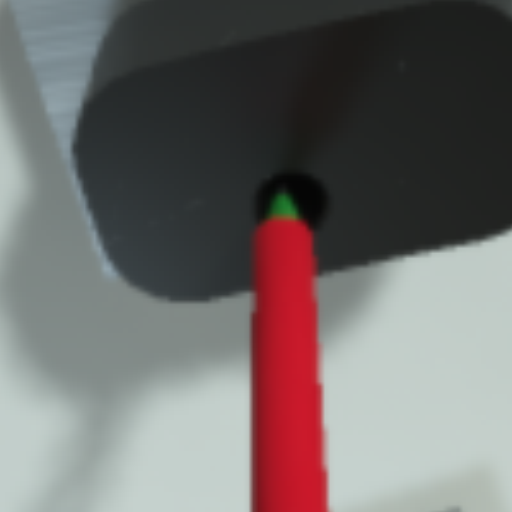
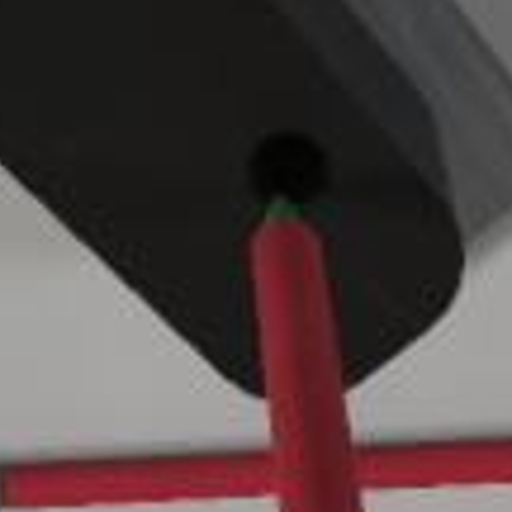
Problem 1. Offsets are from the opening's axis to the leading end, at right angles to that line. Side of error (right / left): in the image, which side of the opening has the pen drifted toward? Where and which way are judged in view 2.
Left
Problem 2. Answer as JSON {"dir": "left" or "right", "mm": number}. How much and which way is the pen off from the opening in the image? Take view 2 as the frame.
{"dir": "left", "mm": 2}
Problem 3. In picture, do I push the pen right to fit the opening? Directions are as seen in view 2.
Yes
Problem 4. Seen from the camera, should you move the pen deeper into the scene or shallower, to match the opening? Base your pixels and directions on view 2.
Shallower
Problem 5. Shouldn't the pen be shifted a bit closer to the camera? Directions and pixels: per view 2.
Yes
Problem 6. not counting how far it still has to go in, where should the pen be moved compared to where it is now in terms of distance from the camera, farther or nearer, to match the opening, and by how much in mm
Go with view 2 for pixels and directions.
nearer, 2 mm
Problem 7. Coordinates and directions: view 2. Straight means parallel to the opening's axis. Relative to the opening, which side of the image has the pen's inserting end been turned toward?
Left
